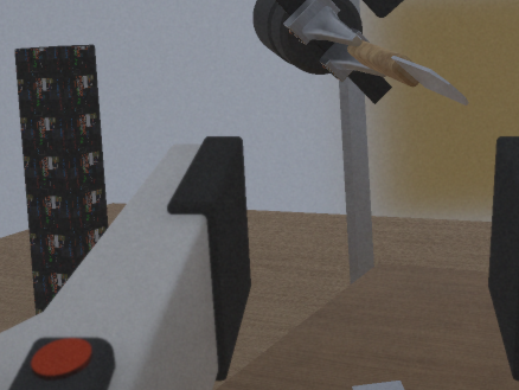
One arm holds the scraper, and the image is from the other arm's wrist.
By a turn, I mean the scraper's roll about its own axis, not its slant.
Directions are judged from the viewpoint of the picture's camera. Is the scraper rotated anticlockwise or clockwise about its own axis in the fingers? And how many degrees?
Anticlockwise, 6°

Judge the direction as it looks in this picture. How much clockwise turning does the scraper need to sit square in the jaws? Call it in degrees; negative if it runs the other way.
6

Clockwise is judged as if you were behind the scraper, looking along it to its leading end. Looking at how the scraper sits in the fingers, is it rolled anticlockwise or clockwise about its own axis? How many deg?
Clockwise, 6°

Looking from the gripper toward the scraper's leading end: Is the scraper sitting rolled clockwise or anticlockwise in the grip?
Clockwise
